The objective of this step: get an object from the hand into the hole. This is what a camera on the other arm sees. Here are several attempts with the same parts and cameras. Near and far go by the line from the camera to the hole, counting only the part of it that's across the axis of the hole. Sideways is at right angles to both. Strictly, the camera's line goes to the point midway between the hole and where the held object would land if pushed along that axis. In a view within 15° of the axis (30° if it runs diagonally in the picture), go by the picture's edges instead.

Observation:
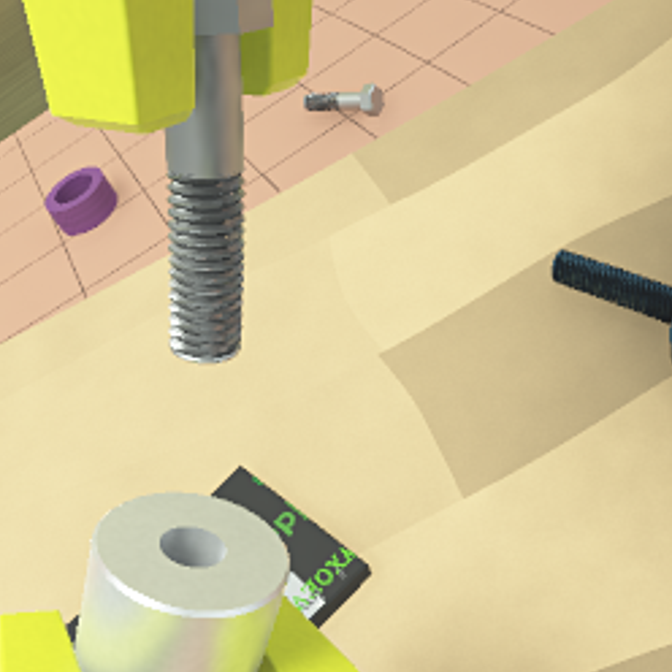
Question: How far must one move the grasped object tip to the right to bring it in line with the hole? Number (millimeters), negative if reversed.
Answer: 2.0
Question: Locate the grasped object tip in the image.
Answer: (205, 348)
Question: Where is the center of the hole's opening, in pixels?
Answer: (192, 546)

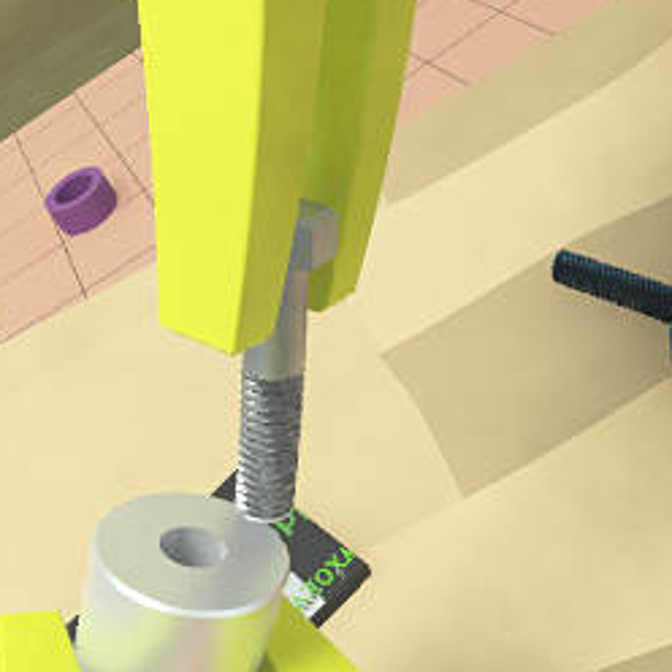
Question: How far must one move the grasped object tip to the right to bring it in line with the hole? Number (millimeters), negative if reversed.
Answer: -5.8
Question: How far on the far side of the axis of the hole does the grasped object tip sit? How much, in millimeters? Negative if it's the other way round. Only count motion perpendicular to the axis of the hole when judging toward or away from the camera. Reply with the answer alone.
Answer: 7.9
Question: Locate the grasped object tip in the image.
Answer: (263, 508)
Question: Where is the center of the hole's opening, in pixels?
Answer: (192, 546)

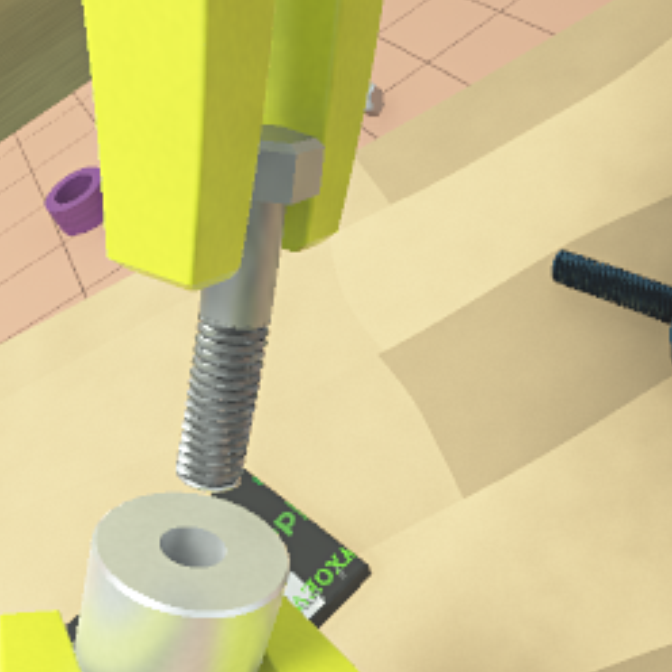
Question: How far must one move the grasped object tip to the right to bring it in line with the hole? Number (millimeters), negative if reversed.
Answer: 0.0
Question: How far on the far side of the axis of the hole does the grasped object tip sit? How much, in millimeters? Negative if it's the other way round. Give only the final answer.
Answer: 0.0
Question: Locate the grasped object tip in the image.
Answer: (207, 474)
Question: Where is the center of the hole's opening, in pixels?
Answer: (192, 546)

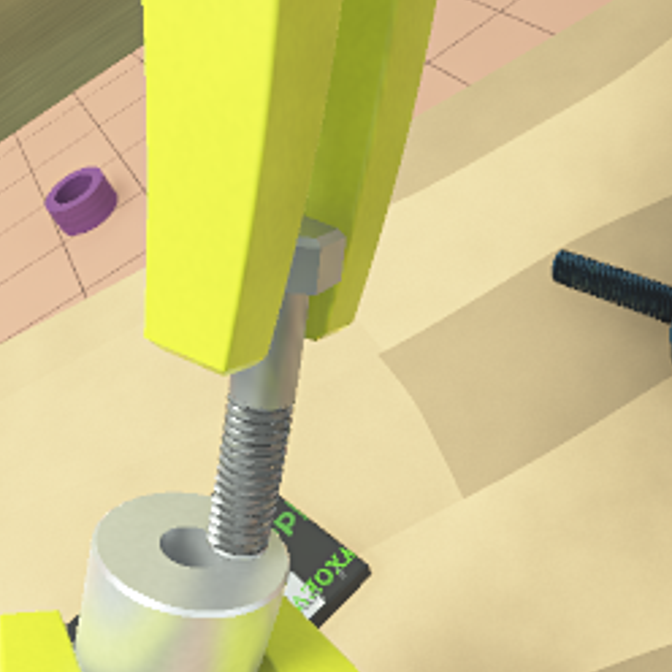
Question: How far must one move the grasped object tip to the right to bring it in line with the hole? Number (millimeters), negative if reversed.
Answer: -3.9
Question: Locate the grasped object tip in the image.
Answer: (236, 543)
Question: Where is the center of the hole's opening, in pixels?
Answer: (192, 546)

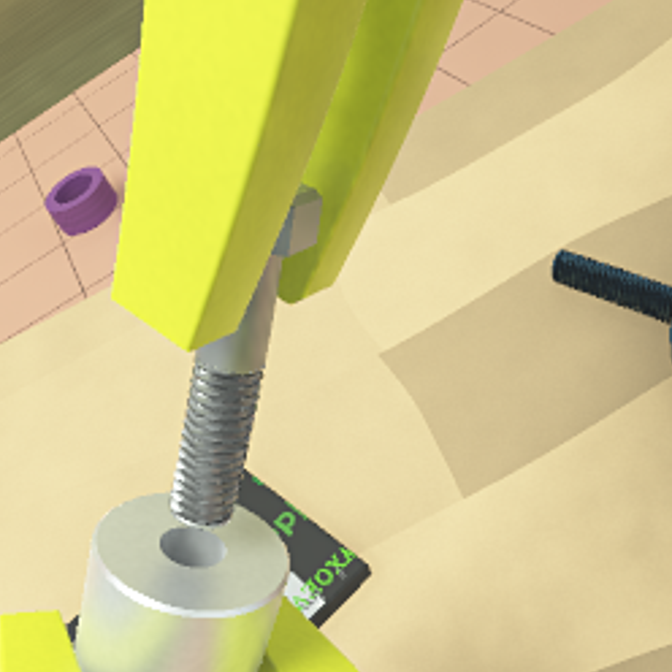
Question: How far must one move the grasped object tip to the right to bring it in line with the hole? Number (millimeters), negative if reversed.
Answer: 0.0
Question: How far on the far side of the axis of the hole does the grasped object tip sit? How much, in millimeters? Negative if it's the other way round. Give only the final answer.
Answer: 0.0
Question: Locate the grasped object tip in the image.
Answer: (200, 511)
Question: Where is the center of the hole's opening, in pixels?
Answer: (192, 546)

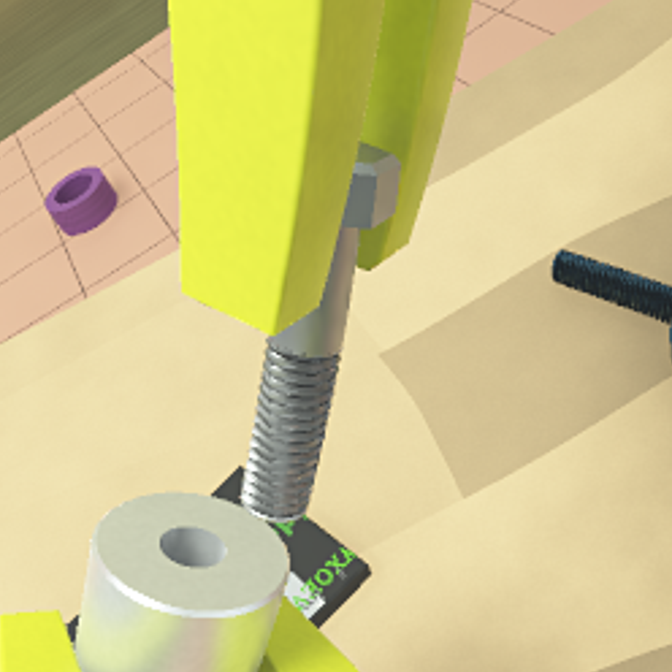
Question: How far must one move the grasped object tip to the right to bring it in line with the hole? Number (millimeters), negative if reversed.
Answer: -6.0
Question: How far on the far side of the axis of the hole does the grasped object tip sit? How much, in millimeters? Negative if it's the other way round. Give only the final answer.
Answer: -2.5
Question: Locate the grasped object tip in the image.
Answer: (273, 503)
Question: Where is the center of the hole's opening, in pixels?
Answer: (192, 546)

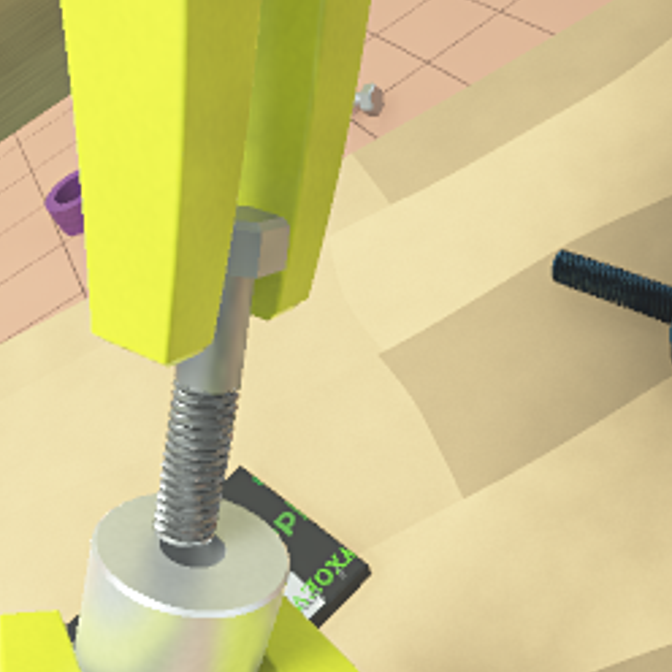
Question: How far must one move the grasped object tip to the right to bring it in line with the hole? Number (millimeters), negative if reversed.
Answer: 1.2
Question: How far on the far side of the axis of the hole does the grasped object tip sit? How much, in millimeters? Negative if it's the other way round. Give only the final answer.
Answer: 1.4
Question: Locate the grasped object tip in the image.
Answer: (183, 531)
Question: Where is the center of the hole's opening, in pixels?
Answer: (192, 546)

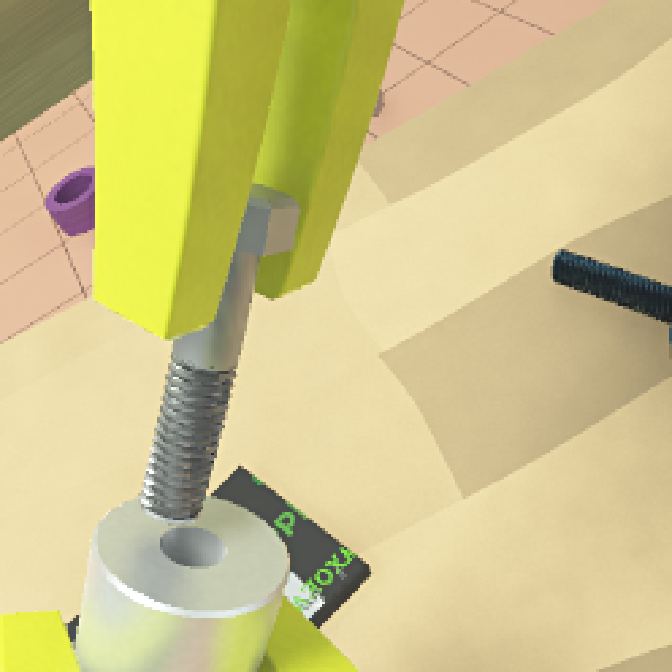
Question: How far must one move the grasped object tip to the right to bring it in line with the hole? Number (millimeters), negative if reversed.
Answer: 2.8
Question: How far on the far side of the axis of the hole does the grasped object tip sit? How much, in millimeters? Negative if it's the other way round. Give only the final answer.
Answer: 1.4
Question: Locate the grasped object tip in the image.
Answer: (169, 508)
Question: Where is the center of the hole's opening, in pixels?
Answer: (192, 546)
